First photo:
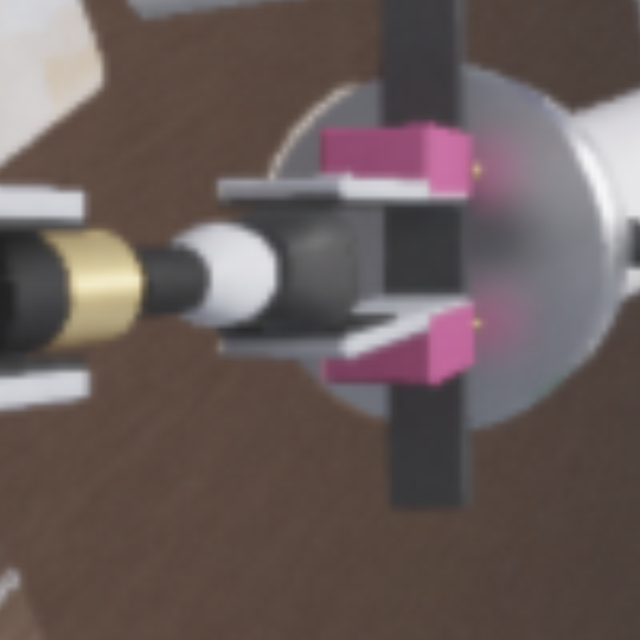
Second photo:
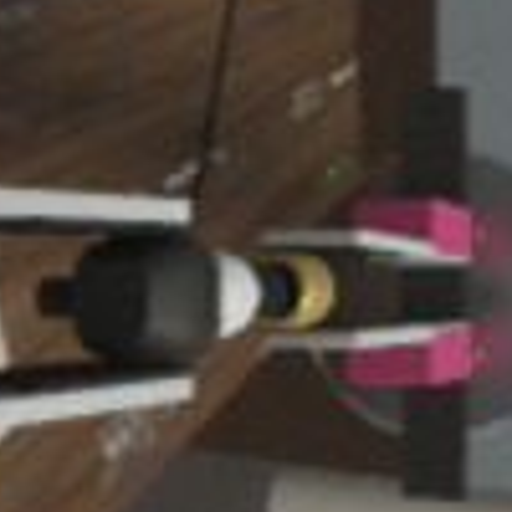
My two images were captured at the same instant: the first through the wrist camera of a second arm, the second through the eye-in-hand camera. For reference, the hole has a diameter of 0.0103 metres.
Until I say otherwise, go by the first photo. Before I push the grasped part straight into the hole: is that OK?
Yes. It's lined up and straight, so guide it straight in.

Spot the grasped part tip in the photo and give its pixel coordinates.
(121, 284)

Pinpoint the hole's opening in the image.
(97, 285)

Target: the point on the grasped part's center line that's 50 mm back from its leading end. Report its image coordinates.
(308, 266)

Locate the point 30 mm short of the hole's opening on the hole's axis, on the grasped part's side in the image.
(224, 274)

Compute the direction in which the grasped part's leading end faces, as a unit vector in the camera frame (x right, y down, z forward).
[-0.44, 0.04, -0.90]

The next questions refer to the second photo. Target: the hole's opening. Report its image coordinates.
(273, 290)

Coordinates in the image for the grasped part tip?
(264, 290)

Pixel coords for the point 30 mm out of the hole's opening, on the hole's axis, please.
(203, 294)

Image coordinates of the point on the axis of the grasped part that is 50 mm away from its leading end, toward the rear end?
(129, 299)

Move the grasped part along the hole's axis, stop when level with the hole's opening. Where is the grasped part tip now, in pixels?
(274, 289)

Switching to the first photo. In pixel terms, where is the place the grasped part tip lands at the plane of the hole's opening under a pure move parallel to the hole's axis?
(99, 286)
